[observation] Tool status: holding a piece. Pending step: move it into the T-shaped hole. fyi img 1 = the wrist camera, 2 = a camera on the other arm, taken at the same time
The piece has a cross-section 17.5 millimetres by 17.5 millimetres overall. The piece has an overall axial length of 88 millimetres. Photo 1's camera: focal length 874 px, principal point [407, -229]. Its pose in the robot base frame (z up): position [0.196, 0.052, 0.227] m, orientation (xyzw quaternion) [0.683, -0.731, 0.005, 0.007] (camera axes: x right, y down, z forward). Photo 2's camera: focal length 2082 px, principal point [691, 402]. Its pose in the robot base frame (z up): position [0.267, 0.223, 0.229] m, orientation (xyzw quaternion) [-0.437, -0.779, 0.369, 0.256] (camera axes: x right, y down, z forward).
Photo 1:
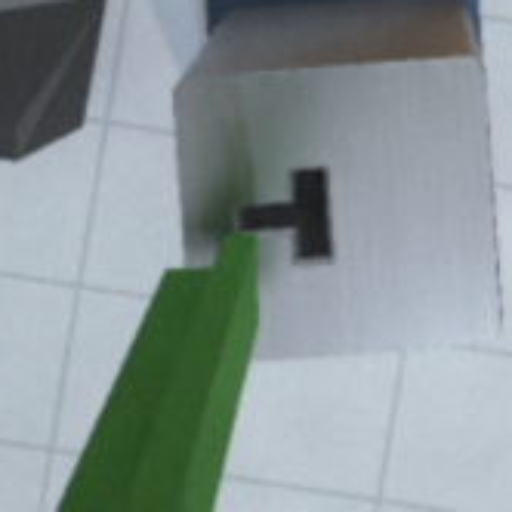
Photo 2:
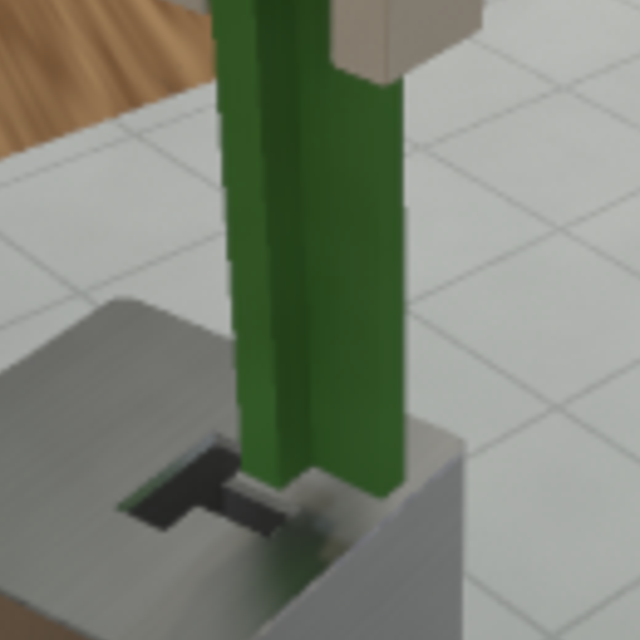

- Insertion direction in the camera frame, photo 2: [-0.08, 0.80, 0.60]
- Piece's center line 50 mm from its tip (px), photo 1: [134, 499]
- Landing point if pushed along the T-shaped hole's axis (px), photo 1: [218, 261]
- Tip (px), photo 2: [340, 464]
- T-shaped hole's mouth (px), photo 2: [223, 495]
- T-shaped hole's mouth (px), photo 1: [282, 218]
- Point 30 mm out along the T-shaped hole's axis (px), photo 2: [209, 304]
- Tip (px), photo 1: [211, 280]

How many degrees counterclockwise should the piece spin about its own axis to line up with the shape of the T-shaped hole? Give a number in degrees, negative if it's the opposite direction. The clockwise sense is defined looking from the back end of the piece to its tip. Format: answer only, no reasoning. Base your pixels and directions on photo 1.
3
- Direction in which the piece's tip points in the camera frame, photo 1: [-0.02, 0.00, 1.00]
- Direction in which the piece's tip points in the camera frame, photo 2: [-0.08, 0.80, 0.60]
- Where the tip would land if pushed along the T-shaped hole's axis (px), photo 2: [341, 502]

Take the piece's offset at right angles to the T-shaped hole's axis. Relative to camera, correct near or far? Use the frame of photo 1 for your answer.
Near

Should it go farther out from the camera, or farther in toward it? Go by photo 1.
Farther in toward the camera, 11.7 mm.
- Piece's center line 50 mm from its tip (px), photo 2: [330, 121]

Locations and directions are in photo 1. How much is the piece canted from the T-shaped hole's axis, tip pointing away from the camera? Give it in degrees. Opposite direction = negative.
0
